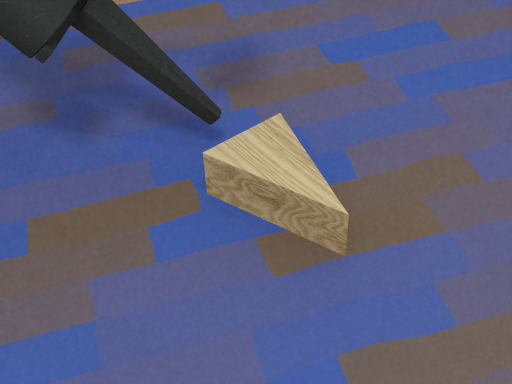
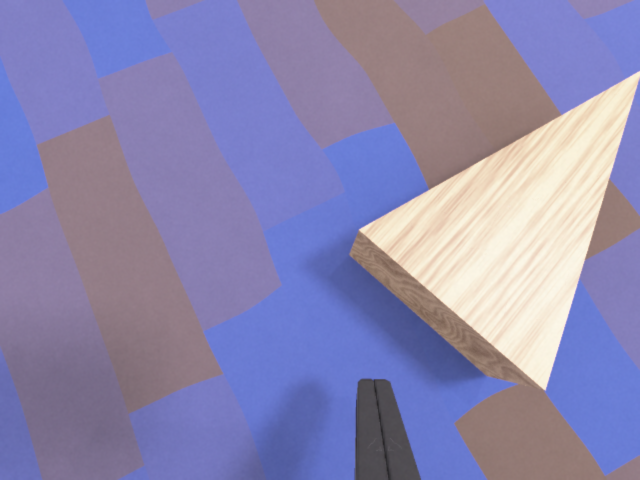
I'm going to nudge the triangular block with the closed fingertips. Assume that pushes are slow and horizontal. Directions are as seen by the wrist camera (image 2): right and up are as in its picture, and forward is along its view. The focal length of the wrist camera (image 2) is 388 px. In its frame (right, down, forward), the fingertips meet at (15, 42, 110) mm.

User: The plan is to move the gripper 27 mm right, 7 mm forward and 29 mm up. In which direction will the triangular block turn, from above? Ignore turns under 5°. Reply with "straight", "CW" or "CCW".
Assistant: straight

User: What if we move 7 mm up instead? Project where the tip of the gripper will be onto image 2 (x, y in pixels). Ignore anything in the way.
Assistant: (371, 363)

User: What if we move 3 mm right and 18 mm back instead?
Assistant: (394, 417)
